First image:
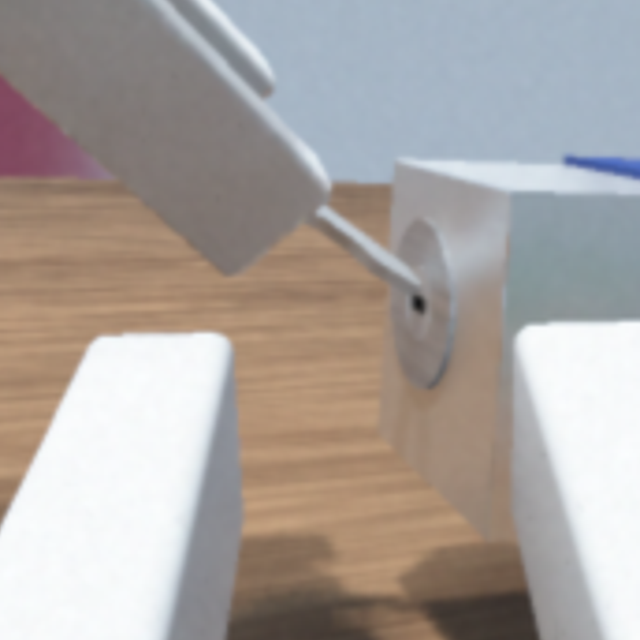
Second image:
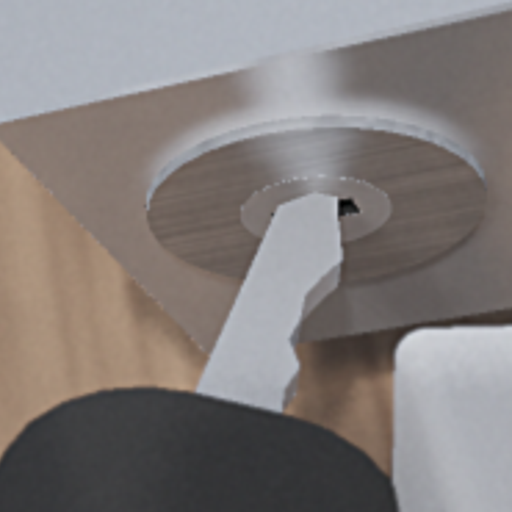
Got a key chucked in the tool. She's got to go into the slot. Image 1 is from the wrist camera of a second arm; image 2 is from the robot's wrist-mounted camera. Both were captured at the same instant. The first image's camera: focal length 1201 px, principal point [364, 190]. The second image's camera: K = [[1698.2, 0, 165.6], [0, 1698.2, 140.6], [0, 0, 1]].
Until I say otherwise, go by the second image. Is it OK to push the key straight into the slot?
Not yet. Swing the key's back end 14° right and 32° farther from the camera, pivoting on its leading end. Twist it 21° counterclockwise, as seen from its back end. Shift the key 0.07 cm left and 0.28 cm farther from the camera. Then slide it straight in.
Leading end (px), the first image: [416, 290]
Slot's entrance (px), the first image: [418, 303]
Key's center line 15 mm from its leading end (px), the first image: [344, 236]
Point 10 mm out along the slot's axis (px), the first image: [360, 303]
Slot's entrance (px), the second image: [315, 212]
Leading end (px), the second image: [324, 207]
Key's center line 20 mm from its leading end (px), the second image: [265, 352]
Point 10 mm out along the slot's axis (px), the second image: [323, 324]
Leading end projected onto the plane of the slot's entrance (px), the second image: [323, 196]
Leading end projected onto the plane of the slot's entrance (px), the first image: [422, 290]
